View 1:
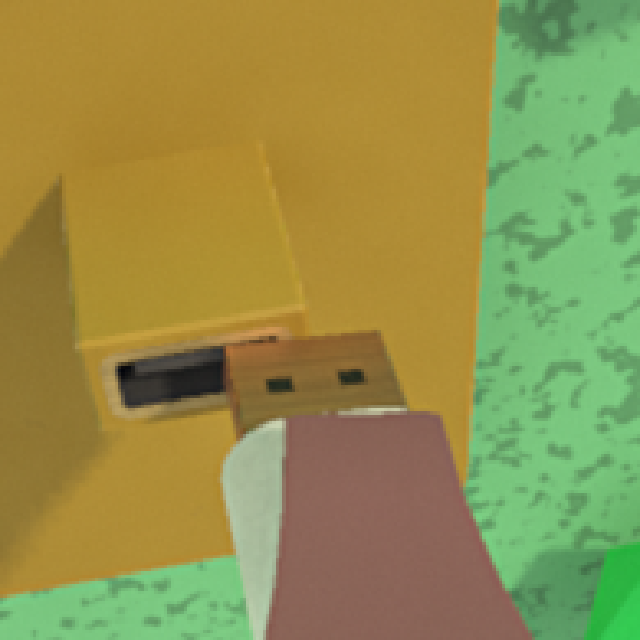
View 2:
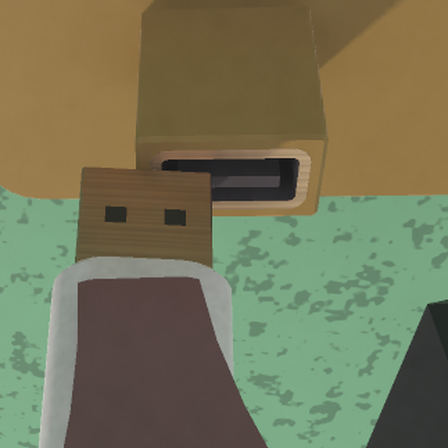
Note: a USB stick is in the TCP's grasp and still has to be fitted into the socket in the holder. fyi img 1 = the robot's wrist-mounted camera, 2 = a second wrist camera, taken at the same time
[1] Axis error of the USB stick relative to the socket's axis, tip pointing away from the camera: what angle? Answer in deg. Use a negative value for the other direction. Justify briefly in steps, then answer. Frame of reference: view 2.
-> Tip at (145, 184)
10 mm back along its center line: (142, 269)
If it were straight, that would be at (142, 260)
The difference has a component of 10.5 px away from the camera
At about 7.99 px/mm, that's 10.5 / 7.99 = 1.3 mm
Its back end leans asin(1.3 / 10) = 7° that way, so its tip points toward the camera
Answer: -7

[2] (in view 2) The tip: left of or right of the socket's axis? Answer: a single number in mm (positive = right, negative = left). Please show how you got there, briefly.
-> Tip at (145, 184), socket at (229, 180)
Gap along the axis ≈ 0.5 mm
Pushed straight in, it lands at (145, 181)
Its miss has a component of 83.6 px left
Scale that way ≈ 10.69 px/mm
Offset = 83.6 / 10.69 = 7.8 mm
Answer: -7.8

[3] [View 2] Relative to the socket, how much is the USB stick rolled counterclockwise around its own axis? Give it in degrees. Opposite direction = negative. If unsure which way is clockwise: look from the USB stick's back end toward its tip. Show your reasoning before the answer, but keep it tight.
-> Across its tip, its midline runs from (81, 181) to (209, 187)
Matched to the socket, that would run from (81, 184) to (209, 183)
So it's rolled about 5° clockwise
Answer: -5
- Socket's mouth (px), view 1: (200, 373)
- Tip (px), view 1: (302, 360)
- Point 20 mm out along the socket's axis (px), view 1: (240, 580)
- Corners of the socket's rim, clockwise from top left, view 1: (112, 363), (279, 334), (284, 382), (124, 410)
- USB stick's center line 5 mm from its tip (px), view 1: (314, 399)
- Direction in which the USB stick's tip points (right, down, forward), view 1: [-0.17, -0.69, 0.70]
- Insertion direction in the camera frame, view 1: [-0.18, -0.78, 0.61]
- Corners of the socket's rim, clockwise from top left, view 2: (161, 159), (300, 157), (294, 200), (161, 201)
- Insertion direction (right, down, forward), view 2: [0.06, -0.78, 0.62]
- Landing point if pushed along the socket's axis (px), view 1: (301, 355)

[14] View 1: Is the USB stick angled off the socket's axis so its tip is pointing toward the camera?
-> No

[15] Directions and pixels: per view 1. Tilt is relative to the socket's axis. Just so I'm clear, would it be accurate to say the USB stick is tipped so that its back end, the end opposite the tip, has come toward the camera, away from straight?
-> Yes
